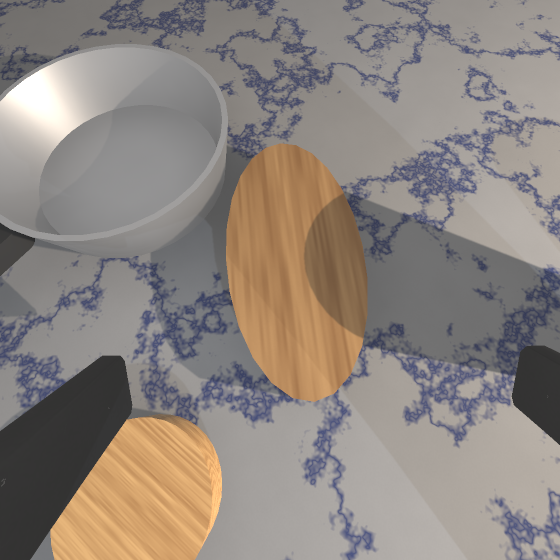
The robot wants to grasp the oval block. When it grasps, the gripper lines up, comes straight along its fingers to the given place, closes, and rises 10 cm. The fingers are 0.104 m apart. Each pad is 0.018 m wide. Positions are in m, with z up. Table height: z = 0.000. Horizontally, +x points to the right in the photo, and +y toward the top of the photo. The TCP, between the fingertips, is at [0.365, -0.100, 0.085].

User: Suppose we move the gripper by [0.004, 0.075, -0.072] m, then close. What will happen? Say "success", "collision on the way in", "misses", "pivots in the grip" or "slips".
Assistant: success

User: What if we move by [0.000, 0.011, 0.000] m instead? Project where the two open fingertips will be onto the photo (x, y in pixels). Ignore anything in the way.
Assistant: [135, 343] and [505, 334]

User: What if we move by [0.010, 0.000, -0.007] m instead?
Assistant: [173, 383] and [530, 375]

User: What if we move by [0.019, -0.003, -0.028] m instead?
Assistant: [218, 393] and [514, 387]

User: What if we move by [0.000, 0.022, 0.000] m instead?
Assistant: [142, 303] and [494, 294]
